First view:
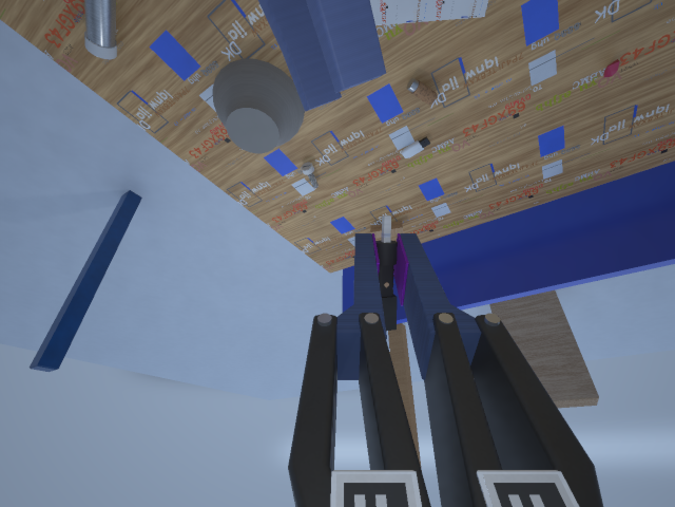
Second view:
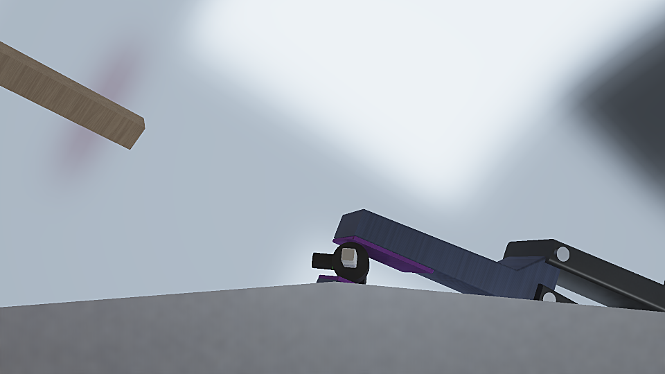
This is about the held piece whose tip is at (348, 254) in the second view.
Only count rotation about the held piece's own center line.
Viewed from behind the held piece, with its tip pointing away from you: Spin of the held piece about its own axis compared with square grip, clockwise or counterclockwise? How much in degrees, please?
15° clockwise

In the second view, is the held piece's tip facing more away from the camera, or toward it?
Toward

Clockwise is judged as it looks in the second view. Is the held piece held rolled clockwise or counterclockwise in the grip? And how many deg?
15° counterclockwise

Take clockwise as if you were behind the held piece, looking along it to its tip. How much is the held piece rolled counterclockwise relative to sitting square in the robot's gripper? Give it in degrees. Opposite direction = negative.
-15
